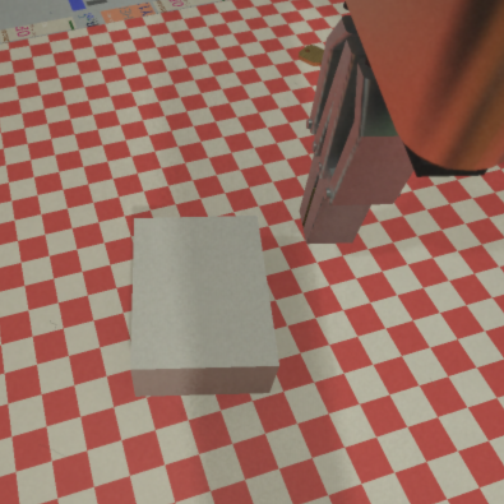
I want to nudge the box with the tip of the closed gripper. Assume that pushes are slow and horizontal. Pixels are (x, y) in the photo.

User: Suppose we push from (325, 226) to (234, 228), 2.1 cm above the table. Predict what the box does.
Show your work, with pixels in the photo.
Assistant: In the photo, it goes mostly left.
The center of mass is at (198, 302). Projected to the push's height, it's at (199, 296).
The push's line passes above the center of mass.
Pushing left, above the center of mass, turns it counterclockwise.
Answer: It slides, and turns counterclockwise by about 20° (seen from above).
